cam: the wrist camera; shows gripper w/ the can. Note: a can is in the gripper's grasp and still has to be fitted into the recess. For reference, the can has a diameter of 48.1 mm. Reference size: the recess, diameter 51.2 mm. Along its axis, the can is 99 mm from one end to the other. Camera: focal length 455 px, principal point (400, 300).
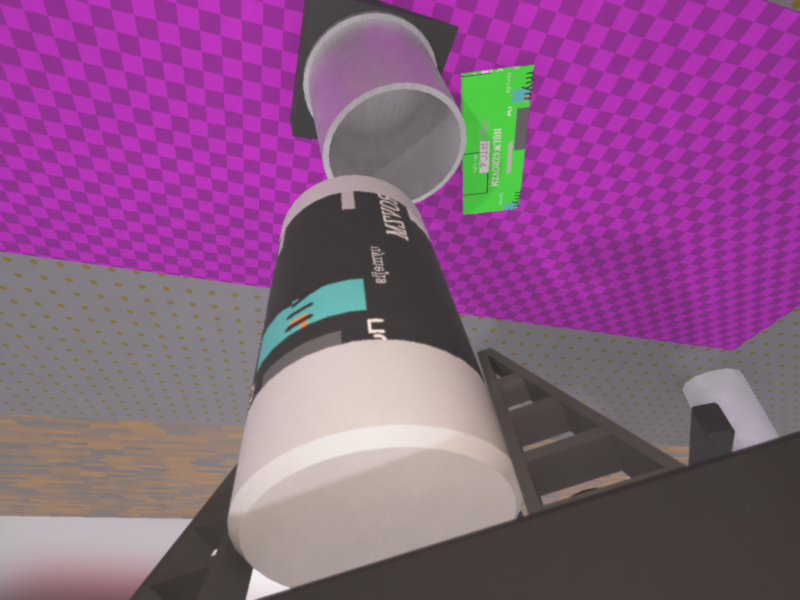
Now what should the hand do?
Tilt the can's rear end 19° farther from the camera, pivoting on its leading end. Move the can 23.2 mm right. Then slide it straight in.
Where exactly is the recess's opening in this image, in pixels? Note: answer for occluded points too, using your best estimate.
(396, 154)
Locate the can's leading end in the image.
(354, 242)
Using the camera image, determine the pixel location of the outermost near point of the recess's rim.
(382, 92)
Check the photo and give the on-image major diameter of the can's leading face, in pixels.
131
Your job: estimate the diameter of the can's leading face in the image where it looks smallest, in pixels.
116
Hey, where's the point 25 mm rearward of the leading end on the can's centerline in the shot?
(358, 282)
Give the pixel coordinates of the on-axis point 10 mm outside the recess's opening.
(402, 170)
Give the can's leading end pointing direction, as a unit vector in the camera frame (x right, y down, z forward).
[-0.13, -0.58, 0.81]
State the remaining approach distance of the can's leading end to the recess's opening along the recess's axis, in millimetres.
36.8 mm
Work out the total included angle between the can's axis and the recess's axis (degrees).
20
